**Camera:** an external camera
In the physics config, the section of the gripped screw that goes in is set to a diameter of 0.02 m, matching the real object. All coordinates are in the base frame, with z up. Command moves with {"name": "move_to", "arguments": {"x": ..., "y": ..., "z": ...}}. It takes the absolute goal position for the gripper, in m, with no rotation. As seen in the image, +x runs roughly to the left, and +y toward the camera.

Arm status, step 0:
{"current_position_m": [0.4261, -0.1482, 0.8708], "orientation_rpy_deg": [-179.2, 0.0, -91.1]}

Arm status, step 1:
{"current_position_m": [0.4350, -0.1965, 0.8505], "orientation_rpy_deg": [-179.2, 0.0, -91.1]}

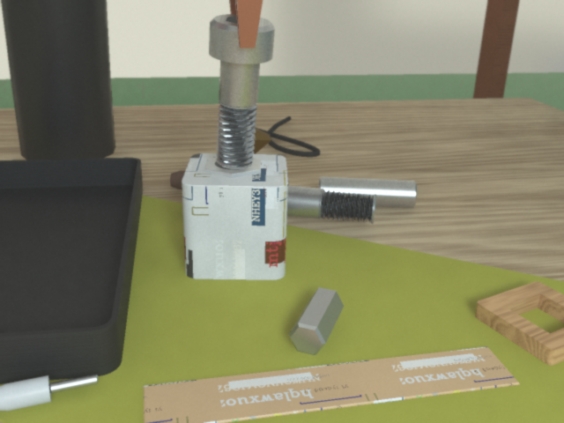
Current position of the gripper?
[0.4350, -0.1965, 0.8505]
